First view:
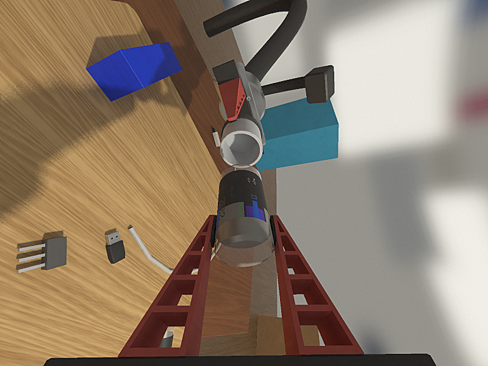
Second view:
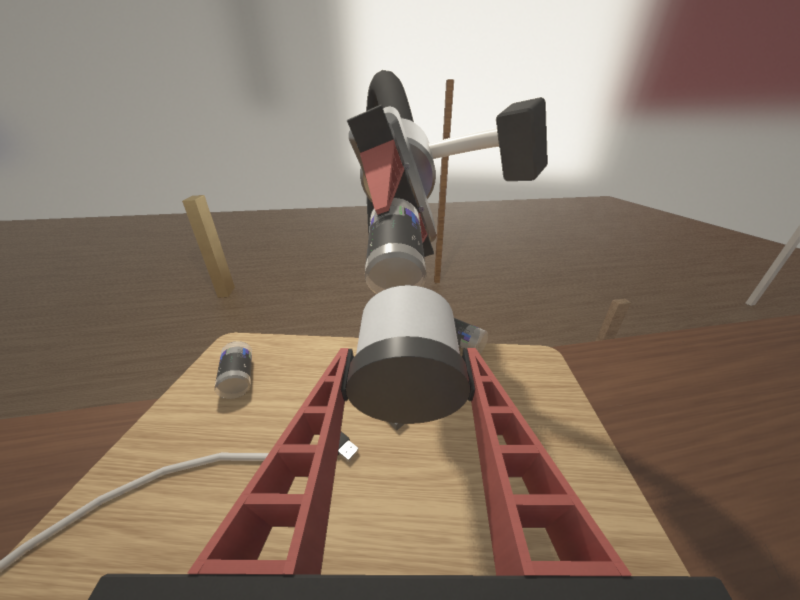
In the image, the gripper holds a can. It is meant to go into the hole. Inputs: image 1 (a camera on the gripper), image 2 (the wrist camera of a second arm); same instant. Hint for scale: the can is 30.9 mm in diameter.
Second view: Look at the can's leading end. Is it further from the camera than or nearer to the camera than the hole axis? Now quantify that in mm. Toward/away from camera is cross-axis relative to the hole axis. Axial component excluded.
2.5 mm further

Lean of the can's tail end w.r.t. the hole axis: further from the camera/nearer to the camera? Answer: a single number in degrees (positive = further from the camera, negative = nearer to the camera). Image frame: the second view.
-2.8
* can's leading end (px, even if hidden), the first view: [240, 178]
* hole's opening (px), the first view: [241, 150]
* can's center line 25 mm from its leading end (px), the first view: [241, 203]
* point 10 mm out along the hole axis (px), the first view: [241, 157]
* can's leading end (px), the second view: [395, 279]
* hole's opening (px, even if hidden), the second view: [407, 320]
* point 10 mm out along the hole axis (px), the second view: [407, 303]
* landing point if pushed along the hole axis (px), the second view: [393, 324]
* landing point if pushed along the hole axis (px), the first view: [241, 157]

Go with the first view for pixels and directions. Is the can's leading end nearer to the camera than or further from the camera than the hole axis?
further

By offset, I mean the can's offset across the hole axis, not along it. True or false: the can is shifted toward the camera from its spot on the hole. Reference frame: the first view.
False
